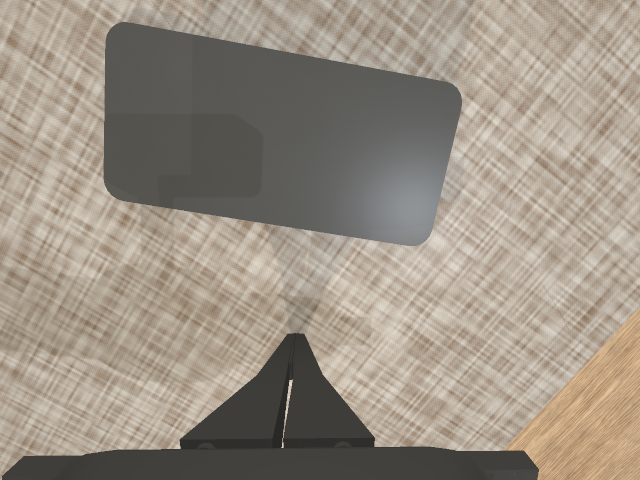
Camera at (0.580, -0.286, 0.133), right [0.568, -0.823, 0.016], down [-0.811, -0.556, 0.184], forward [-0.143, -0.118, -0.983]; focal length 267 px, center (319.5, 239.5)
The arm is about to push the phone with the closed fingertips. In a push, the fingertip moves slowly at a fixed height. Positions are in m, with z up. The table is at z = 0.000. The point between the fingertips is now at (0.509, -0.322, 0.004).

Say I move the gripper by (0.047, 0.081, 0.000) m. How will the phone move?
It slides, and turns clockwise by about 15° (seen from above).

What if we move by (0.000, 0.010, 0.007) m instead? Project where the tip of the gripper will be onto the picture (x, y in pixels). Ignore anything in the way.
(277, 337)

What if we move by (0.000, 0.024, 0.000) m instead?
(256, 316)
